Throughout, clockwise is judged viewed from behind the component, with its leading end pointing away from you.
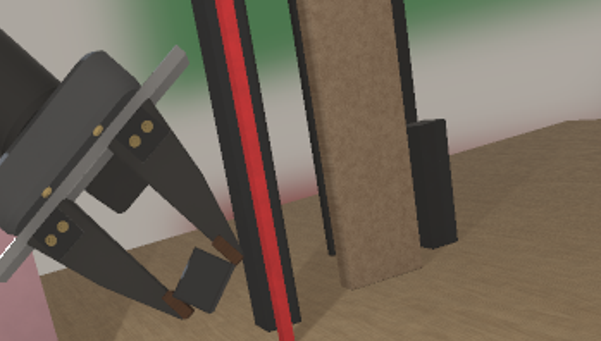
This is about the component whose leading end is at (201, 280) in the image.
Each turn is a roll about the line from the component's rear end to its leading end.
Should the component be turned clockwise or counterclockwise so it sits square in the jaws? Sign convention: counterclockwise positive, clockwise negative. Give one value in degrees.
17
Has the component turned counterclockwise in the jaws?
no
